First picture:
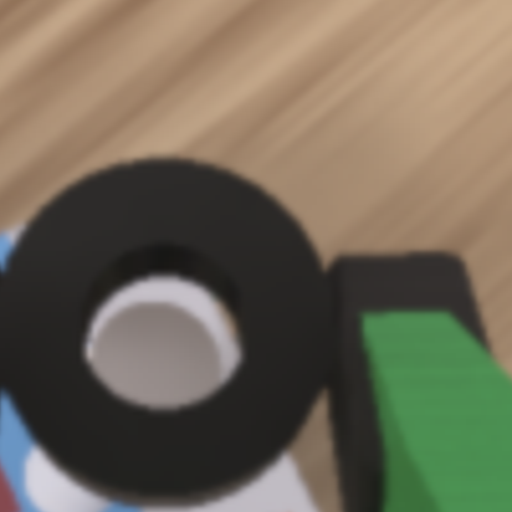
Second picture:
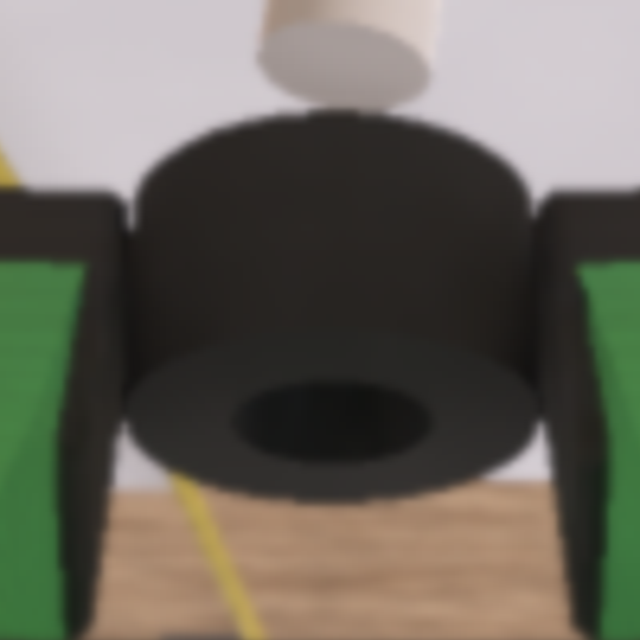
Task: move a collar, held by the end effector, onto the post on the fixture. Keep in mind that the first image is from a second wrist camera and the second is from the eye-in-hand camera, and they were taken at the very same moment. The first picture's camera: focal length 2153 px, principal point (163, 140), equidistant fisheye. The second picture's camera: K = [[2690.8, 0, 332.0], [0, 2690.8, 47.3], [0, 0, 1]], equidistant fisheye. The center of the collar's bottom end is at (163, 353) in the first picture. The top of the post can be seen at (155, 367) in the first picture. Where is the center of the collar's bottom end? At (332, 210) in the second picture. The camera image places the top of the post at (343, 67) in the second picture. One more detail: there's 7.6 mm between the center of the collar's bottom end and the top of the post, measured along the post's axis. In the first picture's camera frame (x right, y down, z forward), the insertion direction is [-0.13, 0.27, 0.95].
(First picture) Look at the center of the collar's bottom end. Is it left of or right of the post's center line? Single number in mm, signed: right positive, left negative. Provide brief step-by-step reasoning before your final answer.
Leading end at (163, 353), post at (155, 367)
Gap along the axis ≈ 7.6 mm
Pushed straight on, it lands at (146, 375)
Its miss has a component of 8.2 px left
Scale that way ≈ 16.61 px/mm
Offset = 8.2 / 16.61 = 0.5 mm
So: -0.5
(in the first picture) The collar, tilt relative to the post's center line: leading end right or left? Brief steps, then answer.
Leading end at (163, 353)
10 mm back along its center line: (163, 326)
If it were straight, that would be at (188, 320)
The difference has a component of 25.0 px left
At about 19.16 px/mm, that's 25.0 / 19.16 = 1.3 mm
Its rear end leans asin(1.3 / 10) = 7° that way, so its leading end points right
So: Right
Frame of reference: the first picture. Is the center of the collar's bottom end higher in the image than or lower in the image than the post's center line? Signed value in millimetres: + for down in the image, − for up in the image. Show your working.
Leading end at (163, 353), post at (155, 367)
Gap along the axis ≈ 7.6 mm
Pushed straight on, it lands at (146, 375)
Its miss has a component of 8.5 px down in the image
Scale that way ≈ 16.48 px/mm
Offset = 8.5 / 16.48 = 0.5 mm
So: +0.5
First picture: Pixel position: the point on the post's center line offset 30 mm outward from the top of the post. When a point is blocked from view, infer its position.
(237, 259)
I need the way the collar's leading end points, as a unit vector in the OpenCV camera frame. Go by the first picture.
[0.00, 0.24, 0.97]
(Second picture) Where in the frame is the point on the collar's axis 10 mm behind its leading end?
(332, 416)
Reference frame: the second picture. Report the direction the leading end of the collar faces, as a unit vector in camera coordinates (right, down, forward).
[0.00, -0.84, 0.54]
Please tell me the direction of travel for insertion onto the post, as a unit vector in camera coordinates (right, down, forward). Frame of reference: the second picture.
[0.13, -0.85, 0.51]
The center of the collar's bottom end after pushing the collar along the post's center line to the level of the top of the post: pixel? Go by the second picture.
(354, 63)
